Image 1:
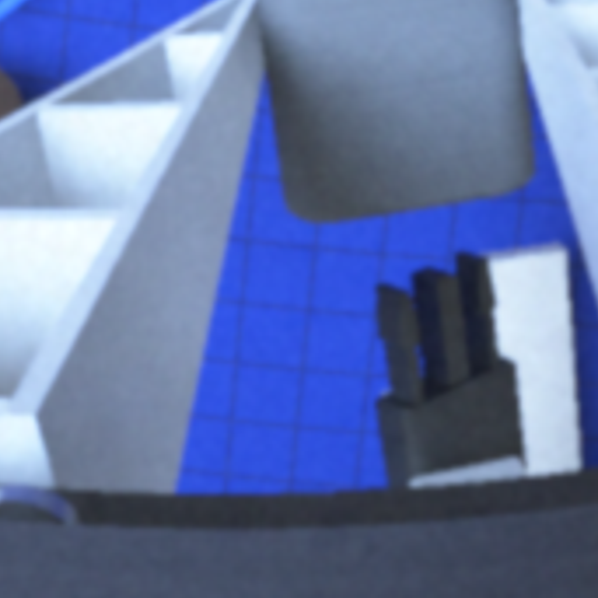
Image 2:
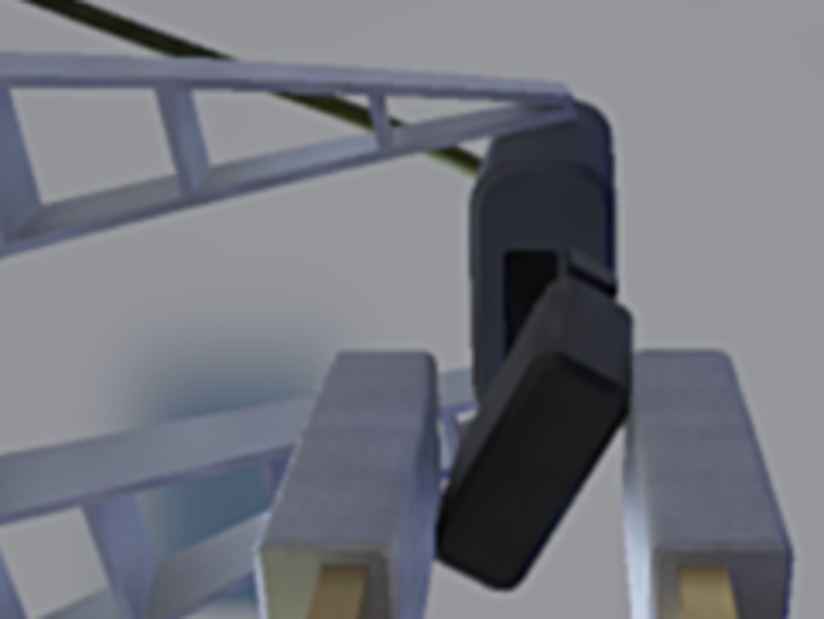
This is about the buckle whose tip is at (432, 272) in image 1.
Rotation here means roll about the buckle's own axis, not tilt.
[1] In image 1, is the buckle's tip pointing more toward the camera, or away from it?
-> Toward
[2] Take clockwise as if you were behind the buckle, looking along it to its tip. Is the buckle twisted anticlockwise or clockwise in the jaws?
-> Clockwise
